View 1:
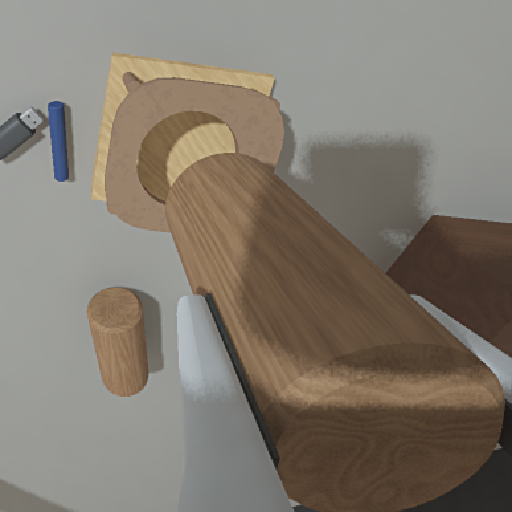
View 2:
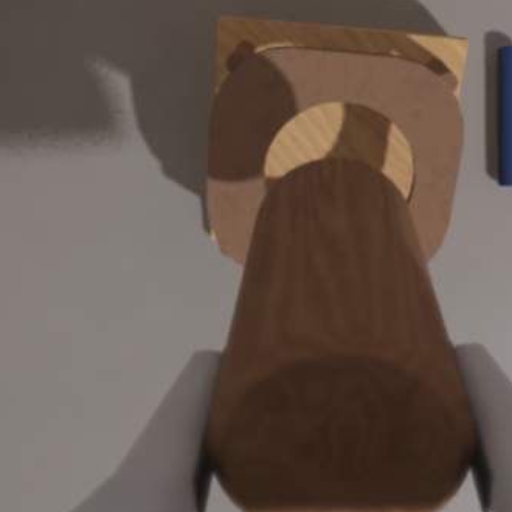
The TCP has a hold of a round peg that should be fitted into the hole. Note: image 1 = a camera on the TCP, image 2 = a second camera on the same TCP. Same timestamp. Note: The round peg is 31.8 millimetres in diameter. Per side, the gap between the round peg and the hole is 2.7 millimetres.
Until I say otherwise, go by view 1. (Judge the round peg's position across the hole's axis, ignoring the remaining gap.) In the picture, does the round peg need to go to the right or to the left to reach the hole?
It needs to go to the left.

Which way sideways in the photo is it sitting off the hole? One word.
right
